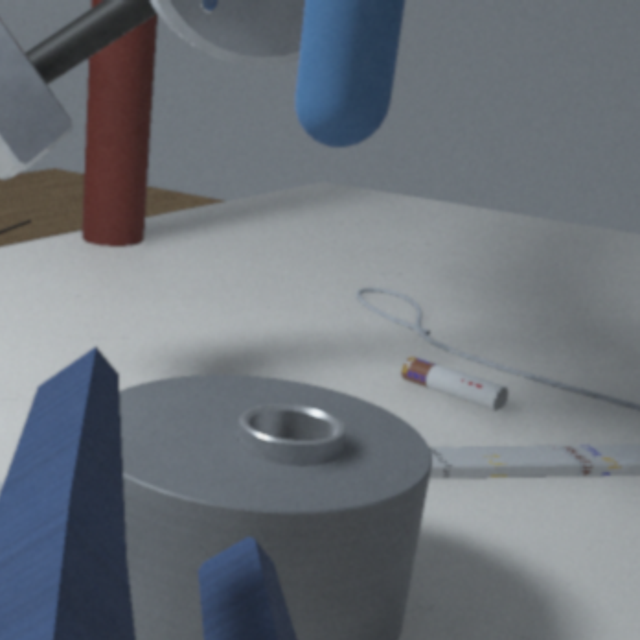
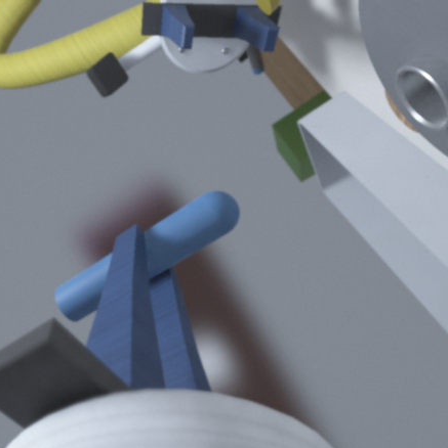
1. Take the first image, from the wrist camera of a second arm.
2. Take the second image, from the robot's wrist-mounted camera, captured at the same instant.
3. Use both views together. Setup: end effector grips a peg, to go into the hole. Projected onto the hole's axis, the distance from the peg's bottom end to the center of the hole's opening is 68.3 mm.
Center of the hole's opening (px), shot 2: (420, 100)
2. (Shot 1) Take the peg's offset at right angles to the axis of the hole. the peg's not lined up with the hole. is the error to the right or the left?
to the right
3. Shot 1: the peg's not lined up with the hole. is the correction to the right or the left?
to the left
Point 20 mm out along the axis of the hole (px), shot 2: (361, 135)
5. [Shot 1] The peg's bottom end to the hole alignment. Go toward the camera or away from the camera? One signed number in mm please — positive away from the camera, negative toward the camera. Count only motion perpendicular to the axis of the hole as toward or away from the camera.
+8
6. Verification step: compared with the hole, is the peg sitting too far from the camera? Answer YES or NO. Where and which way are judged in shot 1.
NO
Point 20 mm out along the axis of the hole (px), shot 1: (301, 346)
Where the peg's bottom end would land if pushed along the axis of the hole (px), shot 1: (299, 435)
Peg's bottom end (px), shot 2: (235, 201)
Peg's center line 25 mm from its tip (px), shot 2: (185, 232)
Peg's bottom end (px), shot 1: (336, 146)
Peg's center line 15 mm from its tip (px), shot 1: (345, 73)
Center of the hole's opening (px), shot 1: (292, 422)
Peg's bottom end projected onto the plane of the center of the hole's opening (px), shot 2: (405, 96)
